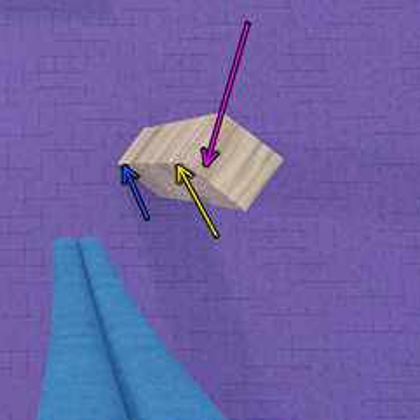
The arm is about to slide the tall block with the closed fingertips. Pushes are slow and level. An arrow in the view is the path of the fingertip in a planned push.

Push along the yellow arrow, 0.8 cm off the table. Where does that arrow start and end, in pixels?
From (216, 235) to (178, 166)

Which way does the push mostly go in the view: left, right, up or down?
up

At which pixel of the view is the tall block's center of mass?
(185, 161)

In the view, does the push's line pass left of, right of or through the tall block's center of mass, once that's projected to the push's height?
Right of it

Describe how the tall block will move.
It slides, and turns counterclockwise by about 20° (seen from above).
